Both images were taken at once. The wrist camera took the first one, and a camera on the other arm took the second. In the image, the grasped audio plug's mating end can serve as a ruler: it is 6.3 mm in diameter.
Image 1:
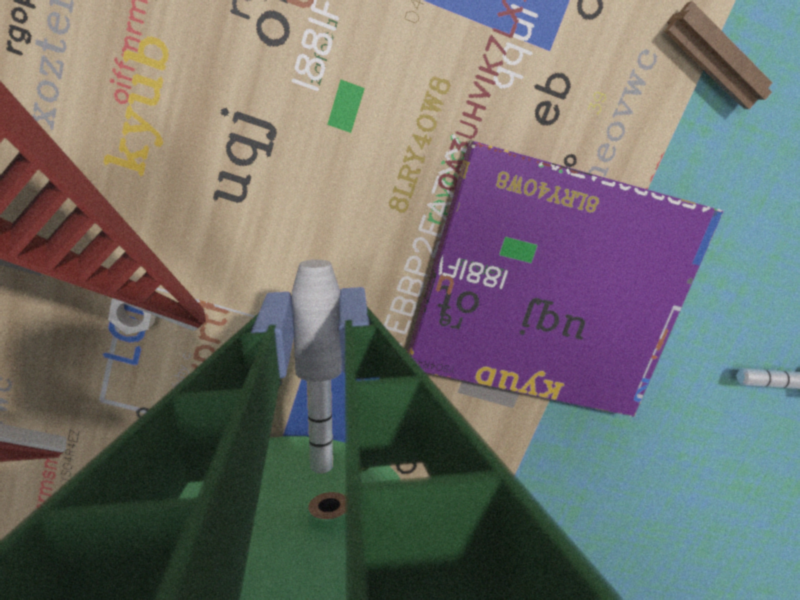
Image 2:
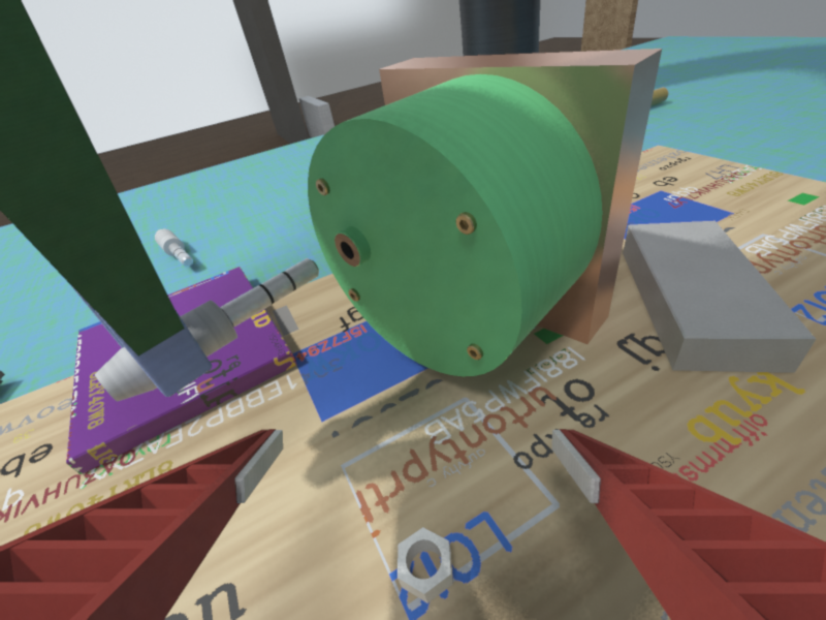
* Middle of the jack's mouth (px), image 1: (329, 505)
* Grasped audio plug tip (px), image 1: (321, 469)
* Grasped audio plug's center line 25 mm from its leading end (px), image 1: (319, 388)
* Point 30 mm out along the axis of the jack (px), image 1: (323, 413)
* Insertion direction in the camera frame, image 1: [0.01, 0.95, 0.32]
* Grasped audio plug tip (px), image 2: (314, 266)
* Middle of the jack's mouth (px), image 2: (347, 250)
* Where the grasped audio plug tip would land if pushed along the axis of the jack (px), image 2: (348, 245)
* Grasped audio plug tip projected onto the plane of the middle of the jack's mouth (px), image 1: (324, 510)

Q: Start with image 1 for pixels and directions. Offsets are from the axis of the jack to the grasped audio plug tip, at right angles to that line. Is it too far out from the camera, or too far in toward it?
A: Too far in toward the camera, 1.9 mm.

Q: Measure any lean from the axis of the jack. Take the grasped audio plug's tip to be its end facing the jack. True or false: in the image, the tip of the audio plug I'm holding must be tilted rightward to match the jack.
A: True

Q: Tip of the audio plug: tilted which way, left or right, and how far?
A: 1.8° to the left

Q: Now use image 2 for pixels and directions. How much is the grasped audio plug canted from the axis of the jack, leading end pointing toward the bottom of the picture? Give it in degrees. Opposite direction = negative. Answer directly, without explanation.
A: 1.0

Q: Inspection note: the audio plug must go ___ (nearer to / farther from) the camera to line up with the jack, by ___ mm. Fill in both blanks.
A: Farther from, 2.2 mm
